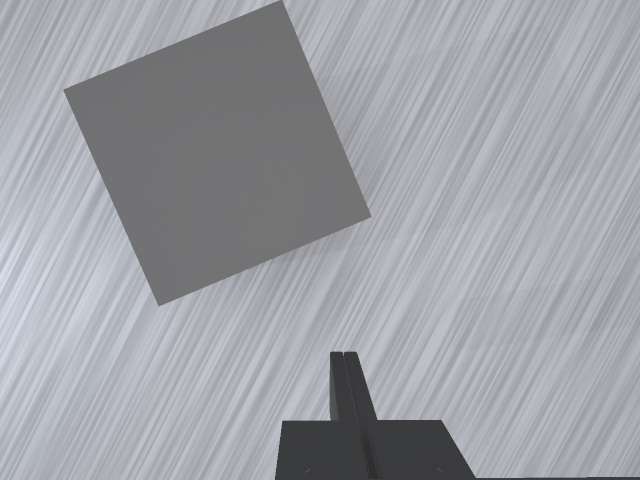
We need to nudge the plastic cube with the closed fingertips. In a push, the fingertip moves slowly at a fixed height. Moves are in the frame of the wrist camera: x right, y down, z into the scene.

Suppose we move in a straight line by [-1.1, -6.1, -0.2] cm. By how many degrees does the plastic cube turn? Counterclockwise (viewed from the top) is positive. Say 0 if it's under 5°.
31

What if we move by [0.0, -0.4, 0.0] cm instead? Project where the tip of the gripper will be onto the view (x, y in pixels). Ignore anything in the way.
[342, 366]

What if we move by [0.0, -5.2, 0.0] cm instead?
[342, 204]
